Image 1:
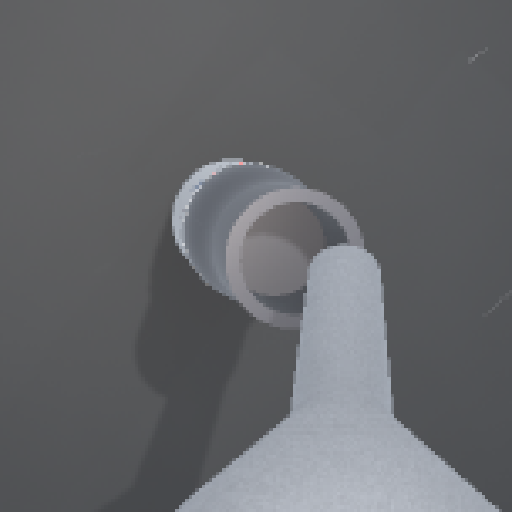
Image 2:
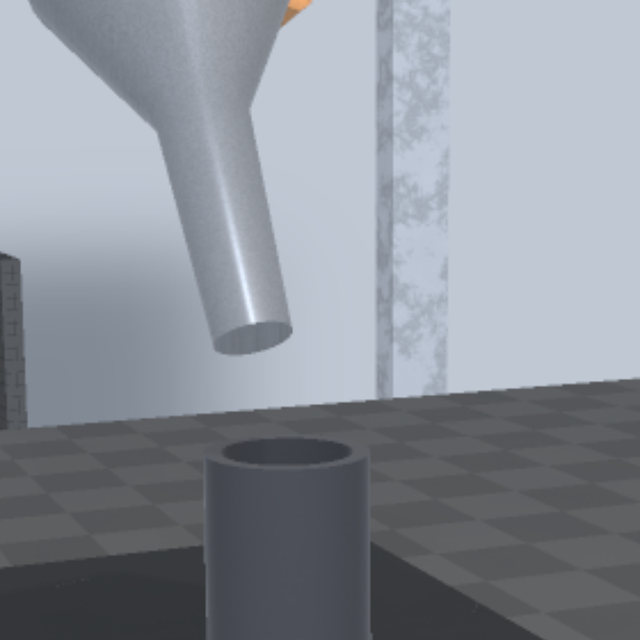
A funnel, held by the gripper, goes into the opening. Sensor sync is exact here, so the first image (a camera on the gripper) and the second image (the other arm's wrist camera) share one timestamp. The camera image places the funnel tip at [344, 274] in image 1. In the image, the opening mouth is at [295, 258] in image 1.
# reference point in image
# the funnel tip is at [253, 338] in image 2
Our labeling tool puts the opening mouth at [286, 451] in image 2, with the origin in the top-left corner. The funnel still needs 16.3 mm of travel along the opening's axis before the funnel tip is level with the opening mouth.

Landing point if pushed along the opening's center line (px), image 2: [254, 455]
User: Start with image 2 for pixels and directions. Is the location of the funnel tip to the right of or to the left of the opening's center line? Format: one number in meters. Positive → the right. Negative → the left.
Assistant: -0.0044
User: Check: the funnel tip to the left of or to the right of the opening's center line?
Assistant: Left
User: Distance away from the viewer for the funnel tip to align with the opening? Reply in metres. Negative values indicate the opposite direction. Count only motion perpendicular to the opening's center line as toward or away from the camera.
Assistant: 0.0026
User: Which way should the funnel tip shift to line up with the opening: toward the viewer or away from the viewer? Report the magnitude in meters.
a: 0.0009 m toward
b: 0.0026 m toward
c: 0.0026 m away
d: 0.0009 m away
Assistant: c
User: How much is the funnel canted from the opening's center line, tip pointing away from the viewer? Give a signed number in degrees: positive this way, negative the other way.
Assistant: -29.4
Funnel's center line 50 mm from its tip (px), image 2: [182, 30]
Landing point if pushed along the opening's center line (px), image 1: [325, 264]
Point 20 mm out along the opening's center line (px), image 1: [316, 270]
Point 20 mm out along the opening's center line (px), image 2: [284, 309]
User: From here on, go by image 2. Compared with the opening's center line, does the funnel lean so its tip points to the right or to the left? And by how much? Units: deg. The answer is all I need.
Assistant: Right, 11.5 degrees
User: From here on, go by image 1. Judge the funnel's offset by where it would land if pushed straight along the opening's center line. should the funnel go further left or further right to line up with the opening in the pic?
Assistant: further left
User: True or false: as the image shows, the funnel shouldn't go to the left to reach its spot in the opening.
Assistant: False
